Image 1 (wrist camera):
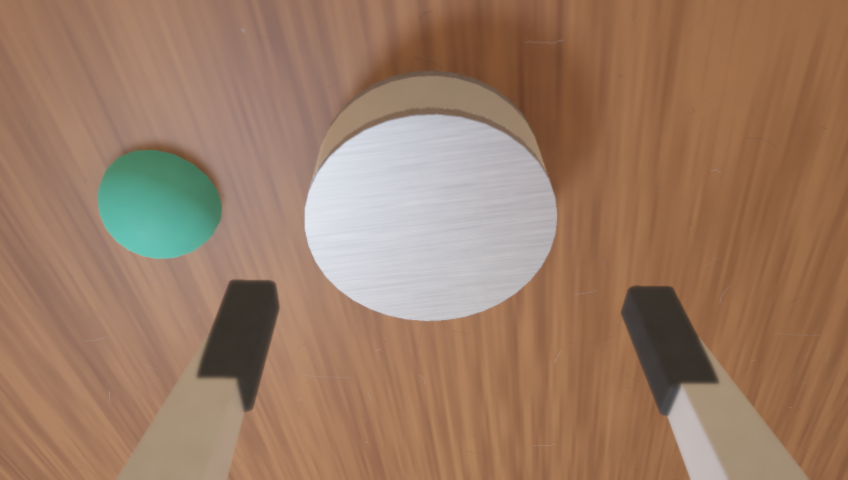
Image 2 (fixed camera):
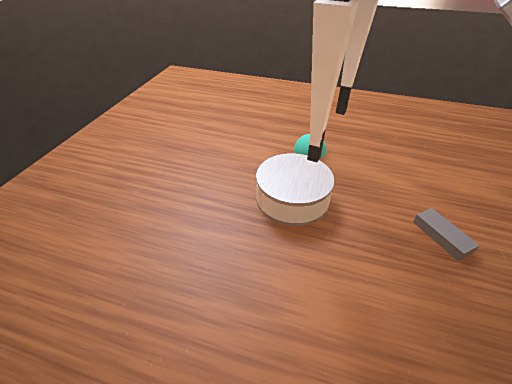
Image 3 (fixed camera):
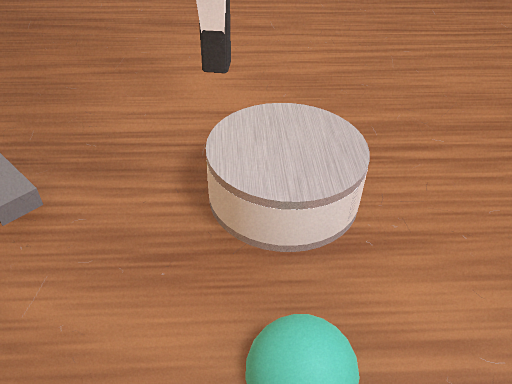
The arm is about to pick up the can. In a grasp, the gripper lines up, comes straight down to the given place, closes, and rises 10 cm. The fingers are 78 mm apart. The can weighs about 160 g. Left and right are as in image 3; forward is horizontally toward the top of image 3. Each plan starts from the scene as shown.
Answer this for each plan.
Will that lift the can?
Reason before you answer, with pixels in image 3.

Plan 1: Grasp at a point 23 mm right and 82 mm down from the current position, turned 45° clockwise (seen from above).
Open fingertips: (220, 194) and (326, 140)
Their height above the table: 17 mm
Way in: a finger hits the can at (326, 112).
Answer: No

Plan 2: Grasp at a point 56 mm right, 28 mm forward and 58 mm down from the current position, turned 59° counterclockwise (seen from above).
Open fingertips: (278, 80) and (398, 126)
Their height above the table: 41 mm
Way in: clear.
Between the pads: nothing. They close 6 mm short of it.
Answer: No
